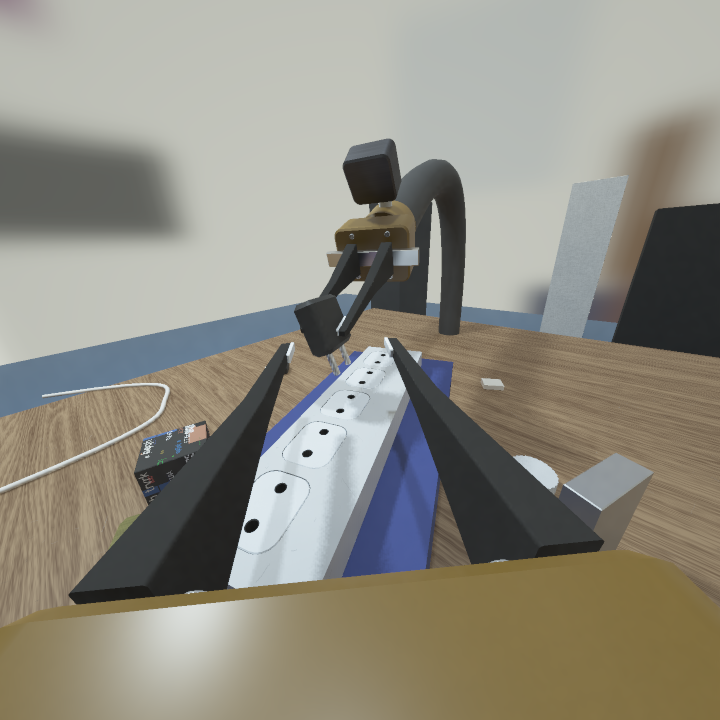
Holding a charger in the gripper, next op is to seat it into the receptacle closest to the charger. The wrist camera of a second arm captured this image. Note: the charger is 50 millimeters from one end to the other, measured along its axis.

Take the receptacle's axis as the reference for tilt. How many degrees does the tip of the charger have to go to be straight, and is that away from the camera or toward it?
11°, away from the camera

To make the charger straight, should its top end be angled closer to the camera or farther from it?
It should be angled closer to the camera.

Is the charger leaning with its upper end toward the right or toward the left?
Its upper end is leaning toward the left.

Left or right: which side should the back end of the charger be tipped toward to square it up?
Right

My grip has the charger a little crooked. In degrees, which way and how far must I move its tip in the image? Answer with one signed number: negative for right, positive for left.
18°
